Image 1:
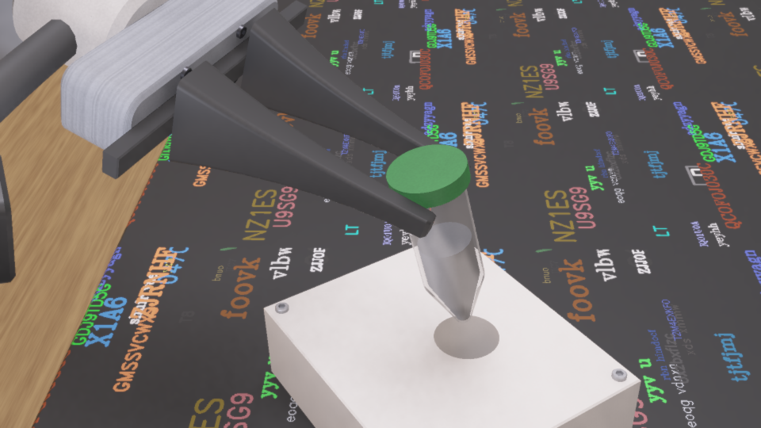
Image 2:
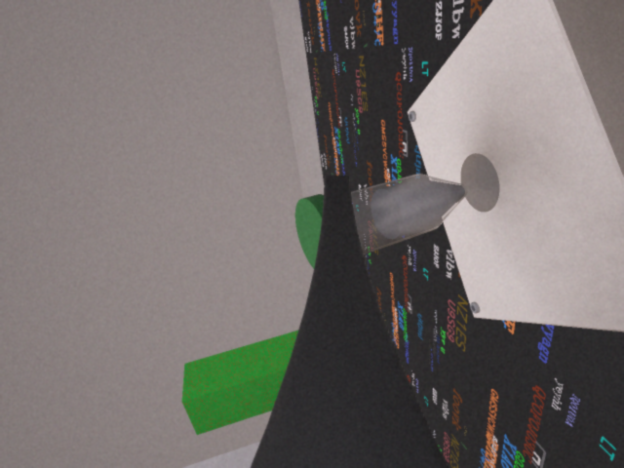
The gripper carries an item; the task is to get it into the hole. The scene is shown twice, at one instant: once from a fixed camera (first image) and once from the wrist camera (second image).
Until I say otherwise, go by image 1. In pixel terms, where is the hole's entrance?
[466, 336]
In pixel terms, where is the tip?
[463, 317]
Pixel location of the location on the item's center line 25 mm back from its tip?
[451, 268]
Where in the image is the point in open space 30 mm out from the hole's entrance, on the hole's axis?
[468, 274]
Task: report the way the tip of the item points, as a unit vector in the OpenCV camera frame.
[0.23, 0.78, 0.59]
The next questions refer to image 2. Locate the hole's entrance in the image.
[478, 183]
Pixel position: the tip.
[461, 190]
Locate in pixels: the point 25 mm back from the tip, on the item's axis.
[414, 205]
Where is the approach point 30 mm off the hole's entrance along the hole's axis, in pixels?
[413, 199]
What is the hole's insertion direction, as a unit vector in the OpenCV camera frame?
[0.96, -0.24, 0.16]
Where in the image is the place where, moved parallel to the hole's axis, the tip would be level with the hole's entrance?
[480, 185]
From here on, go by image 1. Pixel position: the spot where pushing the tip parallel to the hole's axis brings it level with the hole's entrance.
[463, 334]
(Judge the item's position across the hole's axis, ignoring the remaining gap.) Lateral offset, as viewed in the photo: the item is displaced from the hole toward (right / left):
Left
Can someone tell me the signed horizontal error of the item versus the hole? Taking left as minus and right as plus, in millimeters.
-1.3 mm
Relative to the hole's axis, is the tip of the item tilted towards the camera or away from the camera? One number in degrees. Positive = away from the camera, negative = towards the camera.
+4
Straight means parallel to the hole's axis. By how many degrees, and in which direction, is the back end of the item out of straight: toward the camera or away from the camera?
4°, toward the camera
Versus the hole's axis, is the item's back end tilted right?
No
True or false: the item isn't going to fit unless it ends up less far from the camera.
True
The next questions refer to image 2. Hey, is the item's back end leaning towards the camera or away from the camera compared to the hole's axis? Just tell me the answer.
Towards
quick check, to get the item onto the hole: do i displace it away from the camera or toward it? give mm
away from the camera, 0.7 mm
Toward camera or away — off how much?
0.7 mm toward the camera.
